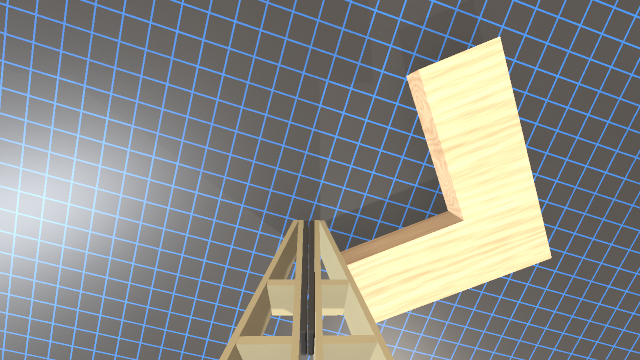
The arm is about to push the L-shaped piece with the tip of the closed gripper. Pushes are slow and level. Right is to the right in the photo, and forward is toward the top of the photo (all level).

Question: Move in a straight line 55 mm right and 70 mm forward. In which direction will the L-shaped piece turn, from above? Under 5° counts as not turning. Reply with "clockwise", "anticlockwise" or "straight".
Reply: clockwise

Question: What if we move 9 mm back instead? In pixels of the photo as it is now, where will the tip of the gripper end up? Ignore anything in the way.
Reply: (308, 258)

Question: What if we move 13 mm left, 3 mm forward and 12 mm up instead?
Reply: (266, 242)
